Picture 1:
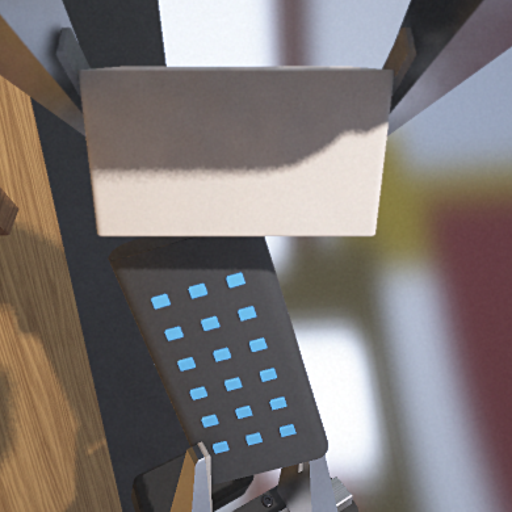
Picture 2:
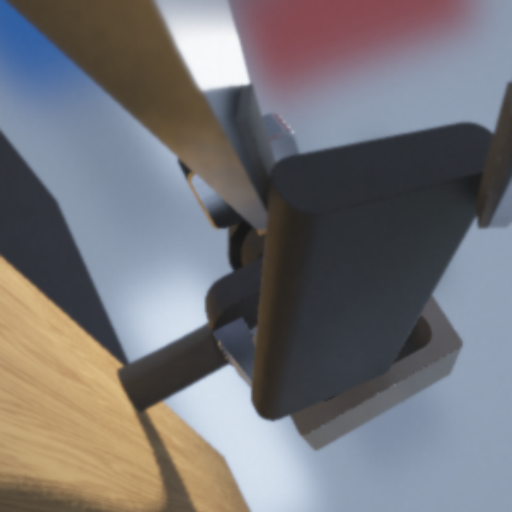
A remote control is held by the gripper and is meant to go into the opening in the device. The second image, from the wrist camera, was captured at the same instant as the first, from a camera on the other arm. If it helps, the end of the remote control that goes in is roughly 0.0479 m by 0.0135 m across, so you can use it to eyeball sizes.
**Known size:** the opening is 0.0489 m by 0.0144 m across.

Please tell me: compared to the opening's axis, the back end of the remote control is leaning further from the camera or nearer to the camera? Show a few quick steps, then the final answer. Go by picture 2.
Tip at (324, 378)
50 mm back along its center line: (354, 293)
If it were straight, that would be at (302, 322)
The difference has a component of 20.7 px further from the camera
At about 3.83 px/mm, that's 20.7 / 3.83 = 5.4 mm
Its back end leans asin(5.4 / 50) = 6° that way, so its tip points nearer to the camera
So: Further

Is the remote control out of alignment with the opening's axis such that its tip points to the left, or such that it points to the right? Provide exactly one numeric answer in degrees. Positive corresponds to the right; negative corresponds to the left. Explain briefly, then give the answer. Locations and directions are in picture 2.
Tip at (324, 378)
50 mm back along its center line: (354, 293)
If it were straight, that would be at (302, 322)
The difference has a component of 57.9 px to the right
At about 4.19 px/mm, that's 57.9 / 4.19 = 13.8 mm
Its back end leans asin(13.8 / 50) = 16° that way, so its tip points to the left
So: -16

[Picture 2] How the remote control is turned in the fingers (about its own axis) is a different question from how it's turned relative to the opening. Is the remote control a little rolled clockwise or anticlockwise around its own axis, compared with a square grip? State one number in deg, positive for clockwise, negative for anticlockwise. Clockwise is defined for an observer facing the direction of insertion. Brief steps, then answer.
Across its tip, its midline runs from (253, 407) to (387, 352)
Square in the fingers, that would run from (247, 371) to (396, 384)
So it's rolled about 29° anticlockwise
So: -29

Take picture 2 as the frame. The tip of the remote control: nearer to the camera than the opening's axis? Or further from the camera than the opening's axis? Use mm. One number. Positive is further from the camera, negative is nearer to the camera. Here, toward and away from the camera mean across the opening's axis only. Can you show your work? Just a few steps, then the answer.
Picture 2: tip at (324, 378), opening at (368, 355)
Picture 1: tip at (182, 232), opening at (239, 198)
Let g be the gap along the axis, d the offset away from picture 2's camera, and s the offset to the right in picture 2
s ≈ -16.0 mm
In picture 2 it looks -5.9 mm out along the axis: 0.3 g + 0.94 d + 0.13 s = -5.9
In picture 1 it looks 10.6 mm out along the axis: 0.95 g + 0.31 d - 0.09 s = 10.6
Solving: g = 12.2 mm, d = -8.0 mm
So: -8.0

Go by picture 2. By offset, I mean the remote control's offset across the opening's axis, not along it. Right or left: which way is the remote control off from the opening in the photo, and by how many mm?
Left, 16.0 mm

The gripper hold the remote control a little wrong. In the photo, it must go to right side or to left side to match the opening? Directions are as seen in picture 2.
Right side
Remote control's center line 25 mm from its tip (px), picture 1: (207, 300)
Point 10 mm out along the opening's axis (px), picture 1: (239, 230)
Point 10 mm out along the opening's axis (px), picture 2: (367, 346)
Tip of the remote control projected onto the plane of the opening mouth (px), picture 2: (328, 387)
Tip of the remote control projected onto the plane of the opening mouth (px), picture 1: (180, 194)
